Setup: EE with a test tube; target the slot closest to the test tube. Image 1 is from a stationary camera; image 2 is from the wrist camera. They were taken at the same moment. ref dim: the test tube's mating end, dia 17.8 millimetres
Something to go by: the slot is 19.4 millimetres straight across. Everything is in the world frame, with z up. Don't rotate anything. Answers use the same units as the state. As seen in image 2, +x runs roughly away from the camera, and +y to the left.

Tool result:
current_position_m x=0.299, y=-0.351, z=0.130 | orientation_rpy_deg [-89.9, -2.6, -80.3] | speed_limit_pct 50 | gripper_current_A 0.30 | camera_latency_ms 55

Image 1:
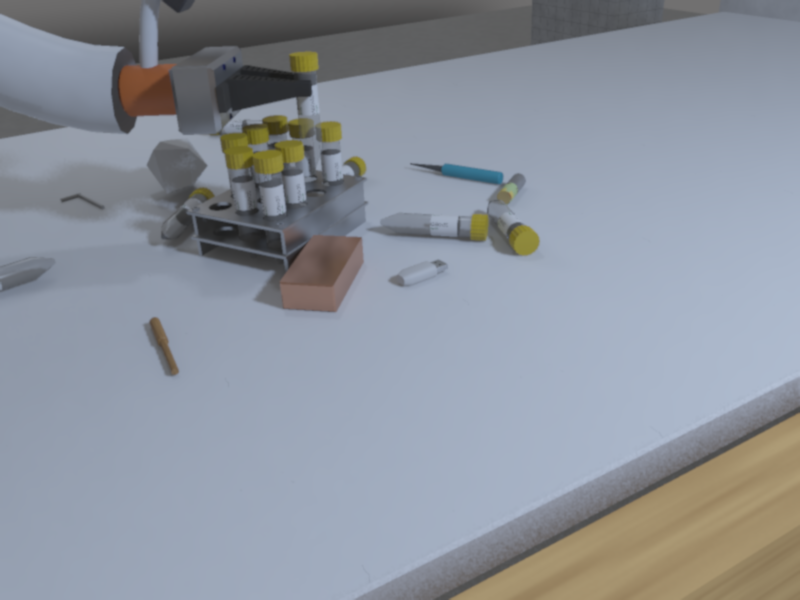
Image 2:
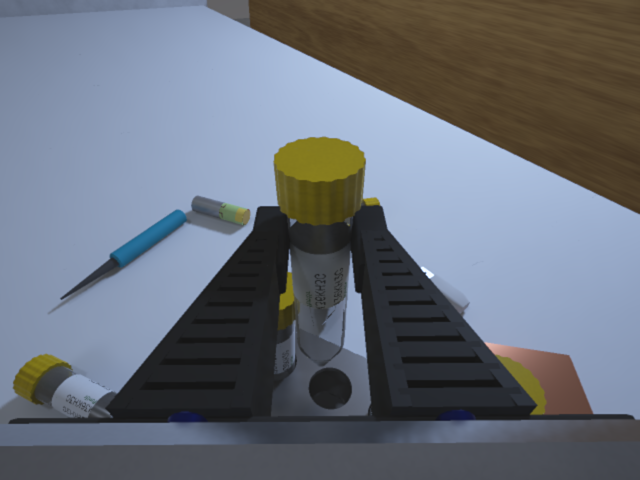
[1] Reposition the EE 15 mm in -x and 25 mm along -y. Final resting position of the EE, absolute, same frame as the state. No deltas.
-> x=0.284, y=-0.376, z=0.130

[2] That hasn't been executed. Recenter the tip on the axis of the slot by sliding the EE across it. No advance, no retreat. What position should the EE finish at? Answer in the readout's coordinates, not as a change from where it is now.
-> x=0.300, y=-0.356, z=0.130
